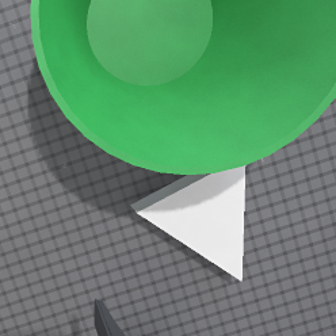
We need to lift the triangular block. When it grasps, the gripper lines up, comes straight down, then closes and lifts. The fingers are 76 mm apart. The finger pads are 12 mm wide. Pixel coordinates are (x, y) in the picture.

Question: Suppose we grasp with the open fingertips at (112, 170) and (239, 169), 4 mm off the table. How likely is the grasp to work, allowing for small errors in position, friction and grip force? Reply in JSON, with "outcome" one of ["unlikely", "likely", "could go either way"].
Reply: {"outcome": "could go either way"}
